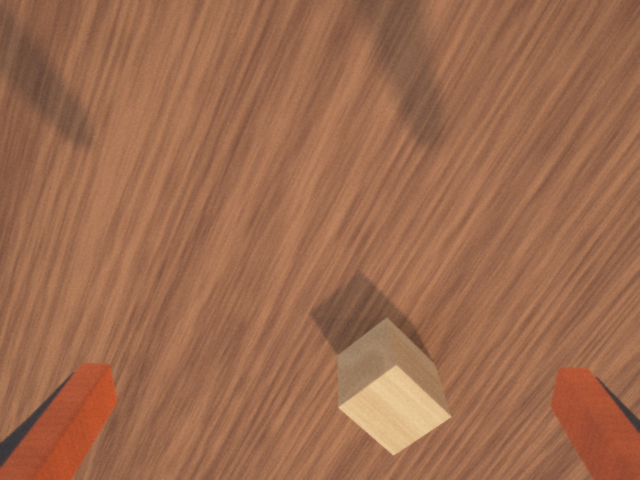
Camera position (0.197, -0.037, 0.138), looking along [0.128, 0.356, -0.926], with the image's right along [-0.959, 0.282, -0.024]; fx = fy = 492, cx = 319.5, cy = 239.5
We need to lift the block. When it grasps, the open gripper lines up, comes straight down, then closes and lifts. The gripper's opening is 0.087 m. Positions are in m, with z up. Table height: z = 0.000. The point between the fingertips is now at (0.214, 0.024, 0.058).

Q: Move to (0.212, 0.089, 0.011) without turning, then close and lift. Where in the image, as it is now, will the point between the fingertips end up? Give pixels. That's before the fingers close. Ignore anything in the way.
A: (390, 444)

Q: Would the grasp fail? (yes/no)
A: yes
